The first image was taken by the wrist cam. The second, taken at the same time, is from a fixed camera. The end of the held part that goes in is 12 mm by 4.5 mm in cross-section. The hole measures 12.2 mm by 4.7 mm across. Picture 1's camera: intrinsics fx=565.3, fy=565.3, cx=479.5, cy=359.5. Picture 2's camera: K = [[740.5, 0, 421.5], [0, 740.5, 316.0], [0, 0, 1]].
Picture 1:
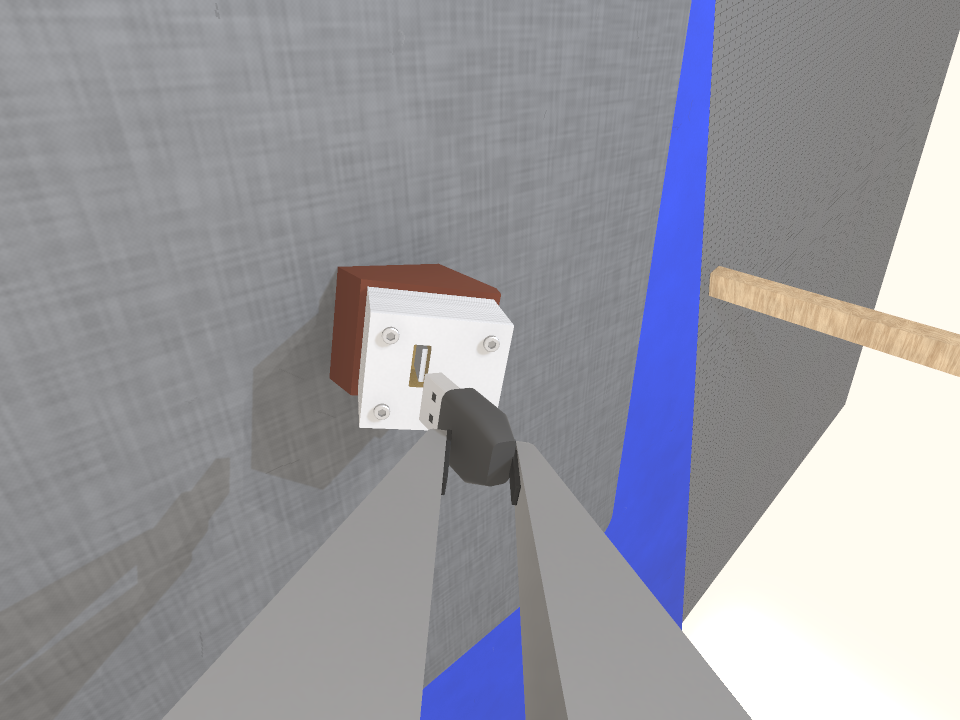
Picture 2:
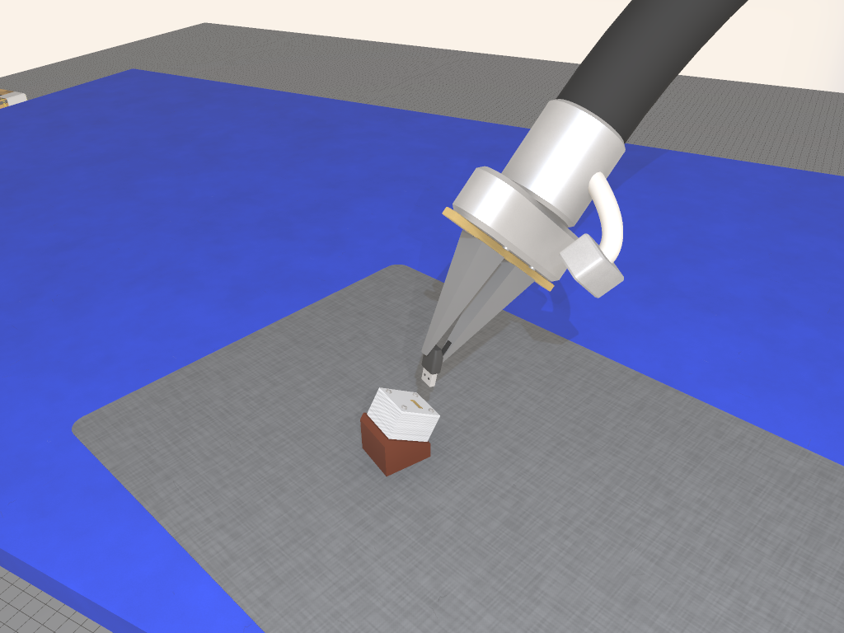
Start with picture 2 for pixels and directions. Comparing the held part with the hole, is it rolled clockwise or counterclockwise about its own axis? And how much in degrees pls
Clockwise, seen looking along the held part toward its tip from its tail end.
0 degrees

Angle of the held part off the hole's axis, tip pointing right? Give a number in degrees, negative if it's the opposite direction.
12

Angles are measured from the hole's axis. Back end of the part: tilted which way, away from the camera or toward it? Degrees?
Toward the camera, 15°

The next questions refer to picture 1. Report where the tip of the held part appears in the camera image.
[430, 396]

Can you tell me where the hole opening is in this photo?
[420, 366]

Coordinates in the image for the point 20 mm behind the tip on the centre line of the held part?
[473, 437]

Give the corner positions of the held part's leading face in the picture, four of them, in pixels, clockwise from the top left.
[424, 373], [441, 372], [435, 417], [418, 420]

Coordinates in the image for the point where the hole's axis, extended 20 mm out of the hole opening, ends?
[429, 401]

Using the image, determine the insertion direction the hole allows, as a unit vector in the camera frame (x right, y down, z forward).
[-0.21, -0.39, 0.90]

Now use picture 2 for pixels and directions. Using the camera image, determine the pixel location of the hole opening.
[416, 404]

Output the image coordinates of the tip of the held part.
[427, 382]

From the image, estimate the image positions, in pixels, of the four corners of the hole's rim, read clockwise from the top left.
[409, 399], [414, 400], [423, 408], [418, 408]

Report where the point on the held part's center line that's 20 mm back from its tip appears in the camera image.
[432, 359]

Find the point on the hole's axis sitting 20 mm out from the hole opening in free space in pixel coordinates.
[427, 381]

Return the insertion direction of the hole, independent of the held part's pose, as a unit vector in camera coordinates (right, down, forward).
[-0.41, 0.88, 0.24]

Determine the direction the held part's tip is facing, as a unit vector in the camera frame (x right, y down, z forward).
[-0.17, 0.88, 0.45]

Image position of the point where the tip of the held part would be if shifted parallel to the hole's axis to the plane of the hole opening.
[417, 404]

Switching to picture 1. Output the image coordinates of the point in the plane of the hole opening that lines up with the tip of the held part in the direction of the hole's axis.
[420, 363]

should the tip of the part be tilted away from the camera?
yes

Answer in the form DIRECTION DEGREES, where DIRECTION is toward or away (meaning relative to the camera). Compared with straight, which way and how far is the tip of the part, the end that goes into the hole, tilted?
toward 6
